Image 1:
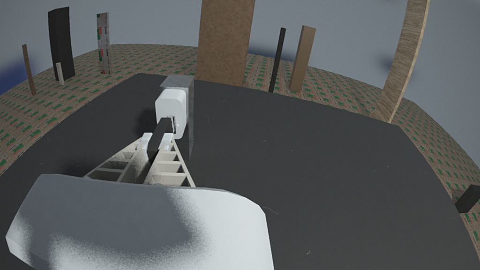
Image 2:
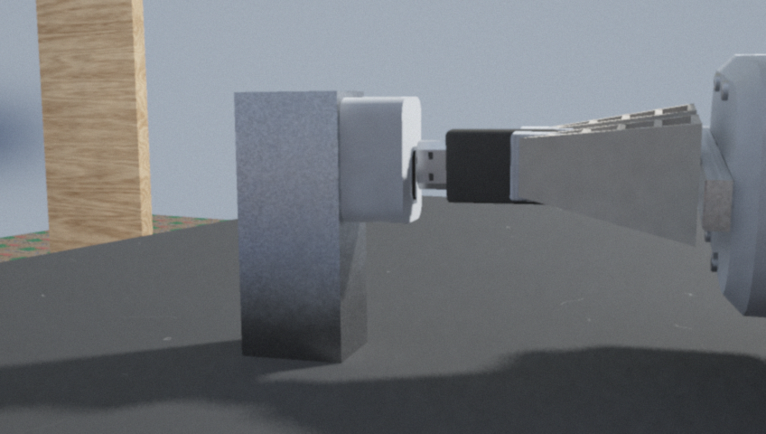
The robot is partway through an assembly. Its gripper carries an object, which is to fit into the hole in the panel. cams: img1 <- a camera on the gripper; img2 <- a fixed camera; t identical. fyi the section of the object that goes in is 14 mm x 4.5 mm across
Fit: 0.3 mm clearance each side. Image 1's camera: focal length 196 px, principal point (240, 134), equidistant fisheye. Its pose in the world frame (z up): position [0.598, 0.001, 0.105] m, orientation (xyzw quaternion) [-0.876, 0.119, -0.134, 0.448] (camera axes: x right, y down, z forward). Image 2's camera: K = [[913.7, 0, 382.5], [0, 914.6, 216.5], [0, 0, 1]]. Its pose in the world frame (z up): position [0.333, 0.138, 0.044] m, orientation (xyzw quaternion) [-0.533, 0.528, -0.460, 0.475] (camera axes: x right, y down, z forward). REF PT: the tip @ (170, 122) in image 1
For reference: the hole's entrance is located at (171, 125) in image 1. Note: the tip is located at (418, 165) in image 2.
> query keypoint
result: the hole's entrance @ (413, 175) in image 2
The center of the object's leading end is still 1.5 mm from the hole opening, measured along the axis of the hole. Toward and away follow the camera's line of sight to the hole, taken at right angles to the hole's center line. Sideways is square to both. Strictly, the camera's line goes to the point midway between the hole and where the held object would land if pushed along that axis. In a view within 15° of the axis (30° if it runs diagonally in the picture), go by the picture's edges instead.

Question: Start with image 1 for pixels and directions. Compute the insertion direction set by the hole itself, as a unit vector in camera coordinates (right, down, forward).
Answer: [-0.06, -0.57, 0.82]
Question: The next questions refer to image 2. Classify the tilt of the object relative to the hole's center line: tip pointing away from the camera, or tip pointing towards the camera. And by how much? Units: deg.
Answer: 0.0°
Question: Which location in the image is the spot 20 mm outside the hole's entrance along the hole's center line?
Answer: (481, 176)
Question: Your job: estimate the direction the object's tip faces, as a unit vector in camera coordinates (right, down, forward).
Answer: [-0.96, -0.03, 0.29]
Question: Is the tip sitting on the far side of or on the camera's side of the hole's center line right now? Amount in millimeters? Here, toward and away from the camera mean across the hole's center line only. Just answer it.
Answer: Camera's side, 0.2 mm
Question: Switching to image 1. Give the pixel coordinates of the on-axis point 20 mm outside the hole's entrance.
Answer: (165, 140)
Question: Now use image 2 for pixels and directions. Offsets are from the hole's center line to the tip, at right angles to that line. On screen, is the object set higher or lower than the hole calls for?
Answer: higher
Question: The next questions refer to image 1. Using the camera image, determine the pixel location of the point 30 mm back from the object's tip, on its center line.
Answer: (160, 146)
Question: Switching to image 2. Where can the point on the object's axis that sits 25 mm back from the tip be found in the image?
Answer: (504, 166)
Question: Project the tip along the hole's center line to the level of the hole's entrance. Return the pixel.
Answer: (413, 165)
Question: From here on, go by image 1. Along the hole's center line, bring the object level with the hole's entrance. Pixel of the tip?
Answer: (171, 121)
